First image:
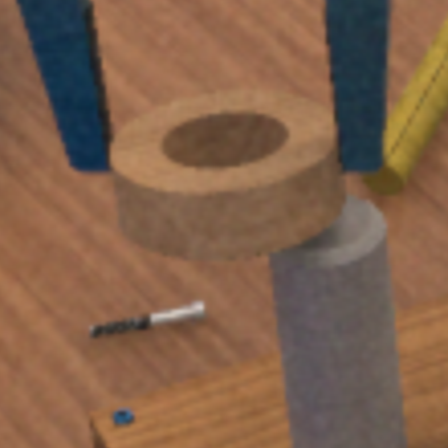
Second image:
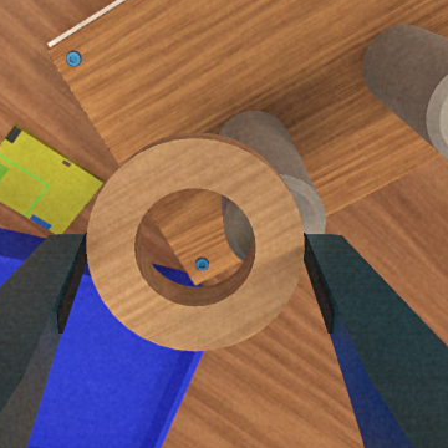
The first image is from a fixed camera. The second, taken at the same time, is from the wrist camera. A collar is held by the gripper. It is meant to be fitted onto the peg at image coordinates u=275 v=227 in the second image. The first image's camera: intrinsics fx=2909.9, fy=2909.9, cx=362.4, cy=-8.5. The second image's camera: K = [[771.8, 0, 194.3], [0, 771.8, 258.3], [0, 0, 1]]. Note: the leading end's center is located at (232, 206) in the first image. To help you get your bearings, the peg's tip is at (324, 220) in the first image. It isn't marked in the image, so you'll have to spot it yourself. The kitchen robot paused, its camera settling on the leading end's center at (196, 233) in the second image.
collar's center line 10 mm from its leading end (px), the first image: (226, 155)
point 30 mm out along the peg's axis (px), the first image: (309, 76)
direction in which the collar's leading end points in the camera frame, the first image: [0.09, 0.92, 0.39]
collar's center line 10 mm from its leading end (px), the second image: (195, 244)
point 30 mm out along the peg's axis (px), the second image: (293, 289)
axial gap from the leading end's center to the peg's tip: 3 mm
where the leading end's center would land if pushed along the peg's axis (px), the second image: (196, 228)
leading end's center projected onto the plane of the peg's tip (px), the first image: (234, 221)
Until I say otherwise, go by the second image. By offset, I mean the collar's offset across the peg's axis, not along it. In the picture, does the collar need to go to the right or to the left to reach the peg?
It needs to go to the right.
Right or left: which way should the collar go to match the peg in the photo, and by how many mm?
Right, 16 mm
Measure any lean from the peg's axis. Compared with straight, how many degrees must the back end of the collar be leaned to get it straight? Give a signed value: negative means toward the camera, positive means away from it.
+8.5°
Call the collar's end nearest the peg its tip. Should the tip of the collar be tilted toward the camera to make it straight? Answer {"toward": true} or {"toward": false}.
{"toward": true}
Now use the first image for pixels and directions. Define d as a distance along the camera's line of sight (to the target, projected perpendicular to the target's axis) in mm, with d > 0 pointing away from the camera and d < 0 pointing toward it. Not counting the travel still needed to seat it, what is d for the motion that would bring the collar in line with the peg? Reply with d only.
-3
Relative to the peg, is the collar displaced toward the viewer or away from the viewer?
Away from the viewer
